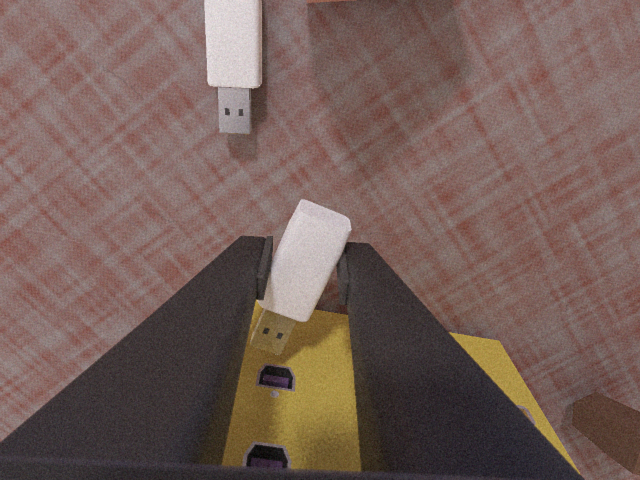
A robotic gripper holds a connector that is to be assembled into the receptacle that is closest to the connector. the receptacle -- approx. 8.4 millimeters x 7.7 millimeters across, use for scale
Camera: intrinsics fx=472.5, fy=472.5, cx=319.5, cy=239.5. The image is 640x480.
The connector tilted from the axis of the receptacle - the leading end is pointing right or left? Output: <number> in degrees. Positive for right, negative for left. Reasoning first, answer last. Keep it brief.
Leading end at (266, 342)
30 mm back along its center line: (312, 243)
If it were straight, that would be at (286, 235)
The difference has a component of 26.7 px right
At about 4.34 px/mm, that's 26.7 / 4.34 = 6.2 mm
Its back end leans asin(6.2 / 30) = 12° that way, so its leading end points left
Answer: -12
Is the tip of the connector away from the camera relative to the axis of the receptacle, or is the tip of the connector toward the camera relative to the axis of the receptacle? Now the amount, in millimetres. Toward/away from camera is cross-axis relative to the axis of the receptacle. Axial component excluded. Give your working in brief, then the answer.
Leading end at (266, 342), receptacle at (276, 376)
Gap along the axis ≈ 7.2 mm
Pushed straight in, it lands at (261, 364)
Its miss has a component of 8.8 px away from the camera
Scale that way ≈ 2.55 px/mm
Offset = 8.8 / 2.55 = 3.5 mm
Answer: Away, 3.5 mm
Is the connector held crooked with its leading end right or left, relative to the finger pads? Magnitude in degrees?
Left, 20°
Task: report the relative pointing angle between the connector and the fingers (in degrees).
90°
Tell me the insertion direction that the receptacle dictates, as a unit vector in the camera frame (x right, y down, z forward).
[-0.20, 0.90, 0.39]
